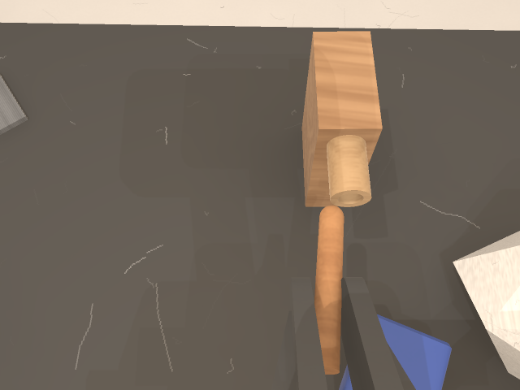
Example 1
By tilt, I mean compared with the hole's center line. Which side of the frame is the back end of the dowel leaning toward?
Left

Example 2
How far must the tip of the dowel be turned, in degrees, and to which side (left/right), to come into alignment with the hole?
5 degrees, left

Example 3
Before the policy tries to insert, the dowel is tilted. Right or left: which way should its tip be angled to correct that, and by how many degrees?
Left, 5 degrees

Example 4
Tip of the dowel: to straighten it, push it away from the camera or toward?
Toward

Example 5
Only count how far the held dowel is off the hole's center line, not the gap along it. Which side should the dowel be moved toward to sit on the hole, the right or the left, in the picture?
right

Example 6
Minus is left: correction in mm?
4.3 mm
